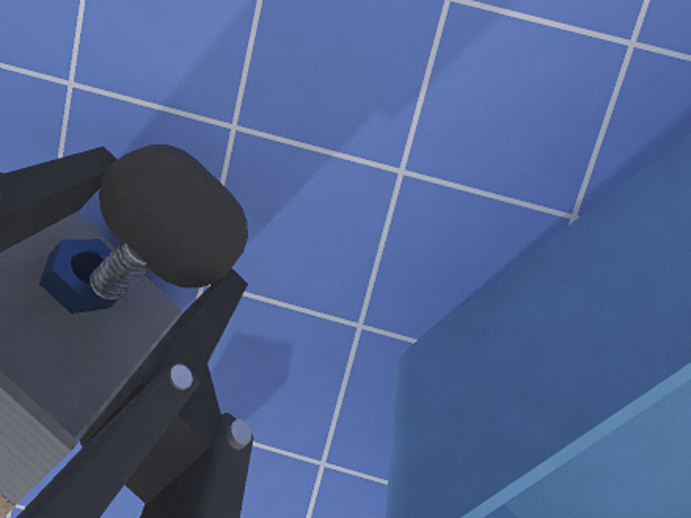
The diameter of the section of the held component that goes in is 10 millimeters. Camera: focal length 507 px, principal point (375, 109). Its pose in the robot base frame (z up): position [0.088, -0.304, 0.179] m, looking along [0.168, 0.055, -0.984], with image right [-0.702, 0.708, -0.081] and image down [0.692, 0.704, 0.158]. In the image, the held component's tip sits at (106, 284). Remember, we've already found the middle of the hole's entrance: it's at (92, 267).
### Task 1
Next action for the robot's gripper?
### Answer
Move the held component 5.8 mm to the left and 2.6 mm further from the camera. Then guide it straight in.
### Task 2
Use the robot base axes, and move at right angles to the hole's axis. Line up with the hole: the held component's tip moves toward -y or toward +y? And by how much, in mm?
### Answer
6.1 mm -y
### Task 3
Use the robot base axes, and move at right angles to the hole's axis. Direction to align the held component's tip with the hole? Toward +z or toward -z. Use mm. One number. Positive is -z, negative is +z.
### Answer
2.0
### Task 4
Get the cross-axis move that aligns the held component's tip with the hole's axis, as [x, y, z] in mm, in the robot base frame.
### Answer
[0.0, -6.1, -2.0]
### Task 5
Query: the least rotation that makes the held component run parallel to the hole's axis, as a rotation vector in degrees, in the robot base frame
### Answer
[0, 0, 1]
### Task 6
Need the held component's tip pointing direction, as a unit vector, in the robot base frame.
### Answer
[1.00, -0.01, -0.01]
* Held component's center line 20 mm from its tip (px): (155, 235)
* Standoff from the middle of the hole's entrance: 0.8 mm
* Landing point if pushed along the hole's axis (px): (104, 286)
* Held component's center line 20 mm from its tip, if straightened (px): (154, 235)
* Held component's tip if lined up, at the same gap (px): (94, 265)
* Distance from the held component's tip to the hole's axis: 6.4 mm
